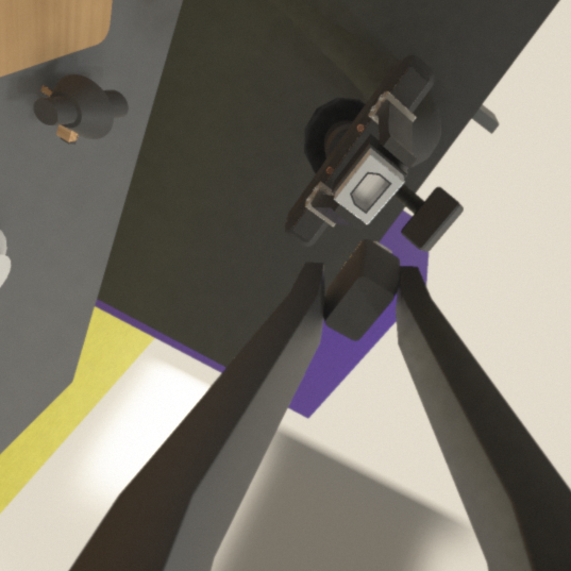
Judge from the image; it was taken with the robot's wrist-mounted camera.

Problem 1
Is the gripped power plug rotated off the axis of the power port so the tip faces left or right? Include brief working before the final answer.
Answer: Tip at (364, 262)
20 mm back along its center line: (360, 295)
If it were straight, that would be at (362, 297)
The difference has a component of 2.0 px left
At about 3.62 px/mm, that's 2.0 / 3.62 = 0.6 mm
Its back end leans asin(0.6 / 20) = 2° that way, so its tip points right
So: Right
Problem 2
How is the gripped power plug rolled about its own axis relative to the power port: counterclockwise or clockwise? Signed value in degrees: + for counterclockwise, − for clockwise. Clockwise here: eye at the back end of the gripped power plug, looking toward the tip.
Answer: +5
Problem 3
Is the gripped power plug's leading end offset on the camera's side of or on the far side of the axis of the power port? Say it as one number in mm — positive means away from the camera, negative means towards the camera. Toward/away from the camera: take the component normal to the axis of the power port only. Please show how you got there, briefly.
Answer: Tip at (364, 262), power port at (368, 191)
Gap along the axis ≈ 69.7 mm
Pushed straight in, it lands at (368, 187)
Its miss has a component of 3.8 px towards the camera
Scale that way ≈ 2.17 px/mm
Offset = 3.8 / 2.17 = 1.8 mm
So: -1.8
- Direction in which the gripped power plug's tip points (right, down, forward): [0.04, -0.55, 0.84]
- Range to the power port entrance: 20.0 cm
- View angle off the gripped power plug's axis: 28°
